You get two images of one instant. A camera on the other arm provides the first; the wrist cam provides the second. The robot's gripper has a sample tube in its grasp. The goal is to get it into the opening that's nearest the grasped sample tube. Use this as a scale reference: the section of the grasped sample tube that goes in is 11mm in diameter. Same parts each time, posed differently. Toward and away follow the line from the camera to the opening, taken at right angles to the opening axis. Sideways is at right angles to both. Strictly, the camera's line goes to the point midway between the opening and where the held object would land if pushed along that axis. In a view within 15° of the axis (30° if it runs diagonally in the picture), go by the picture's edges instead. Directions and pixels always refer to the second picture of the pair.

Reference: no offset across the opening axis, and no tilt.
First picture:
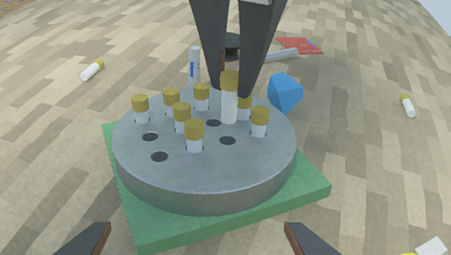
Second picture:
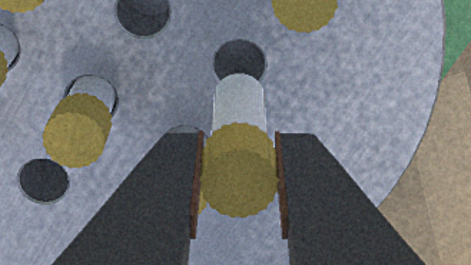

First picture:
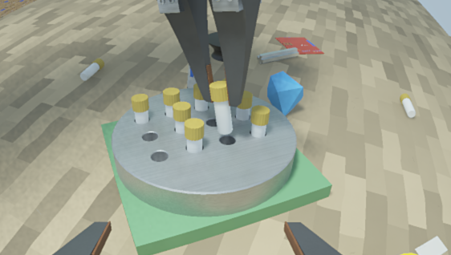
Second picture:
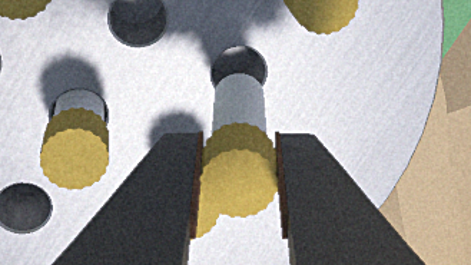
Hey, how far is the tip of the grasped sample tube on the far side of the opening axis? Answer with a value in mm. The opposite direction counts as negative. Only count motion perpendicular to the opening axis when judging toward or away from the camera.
1.3
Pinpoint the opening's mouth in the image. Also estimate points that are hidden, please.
[239, 73]
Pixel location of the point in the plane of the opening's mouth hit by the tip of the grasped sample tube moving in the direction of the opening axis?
[233, 80]
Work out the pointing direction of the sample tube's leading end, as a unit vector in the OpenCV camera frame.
[0.00, -0.32, 0.95]

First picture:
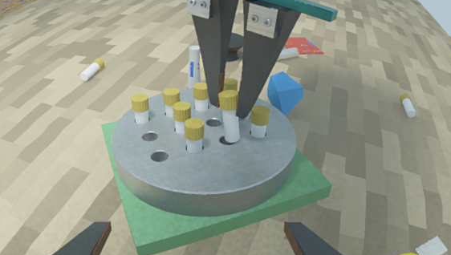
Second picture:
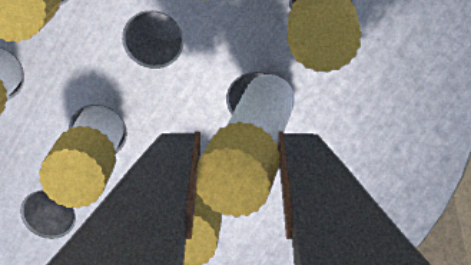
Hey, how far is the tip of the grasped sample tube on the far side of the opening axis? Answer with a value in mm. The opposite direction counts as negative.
-1.9
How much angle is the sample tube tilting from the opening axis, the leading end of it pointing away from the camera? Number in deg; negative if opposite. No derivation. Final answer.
-1
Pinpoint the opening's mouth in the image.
[256, 100]
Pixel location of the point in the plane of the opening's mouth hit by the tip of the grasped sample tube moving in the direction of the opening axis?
[271, 93]
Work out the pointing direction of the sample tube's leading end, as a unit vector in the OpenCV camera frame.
[0.22, -0.32, 0.92]

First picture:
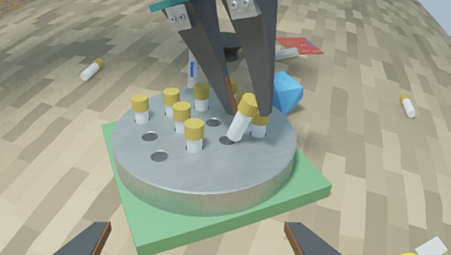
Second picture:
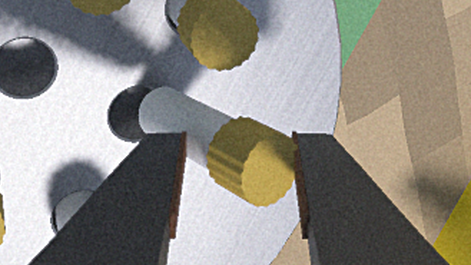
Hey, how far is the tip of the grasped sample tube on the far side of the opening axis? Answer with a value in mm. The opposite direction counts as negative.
-0.2
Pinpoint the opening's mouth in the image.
[137, 114]
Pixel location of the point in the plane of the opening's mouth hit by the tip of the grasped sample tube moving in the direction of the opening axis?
[154, 103]
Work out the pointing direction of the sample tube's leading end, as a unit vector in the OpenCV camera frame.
[-0.62, -0.20, 0.76]
